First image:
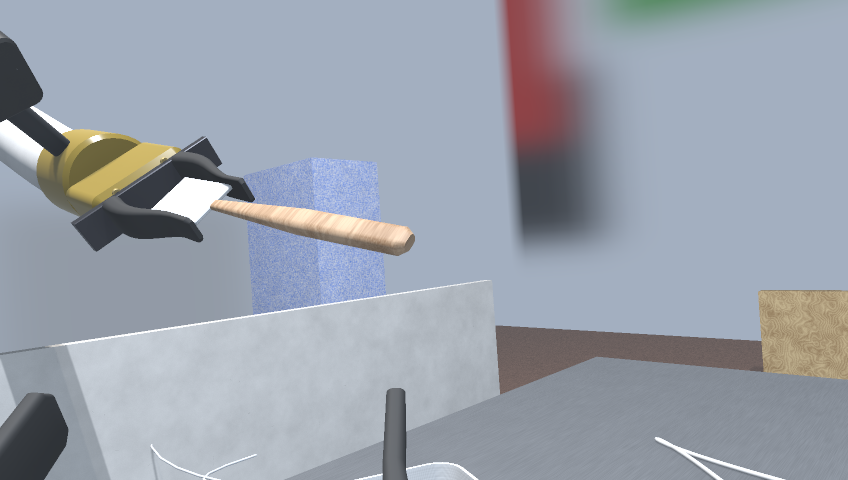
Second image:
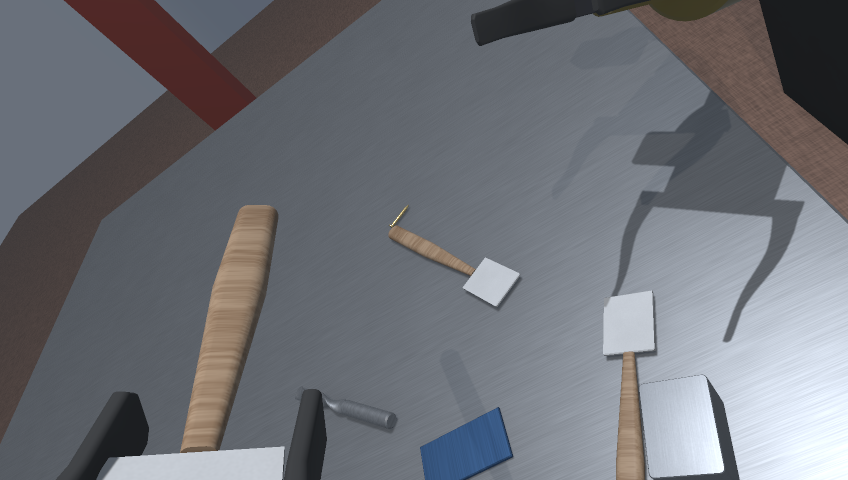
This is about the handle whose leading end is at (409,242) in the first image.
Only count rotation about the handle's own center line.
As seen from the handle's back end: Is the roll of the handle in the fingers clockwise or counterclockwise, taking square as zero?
Clockwise
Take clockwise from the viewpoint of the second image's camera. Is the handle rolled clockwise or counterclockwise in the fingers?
Clockwise
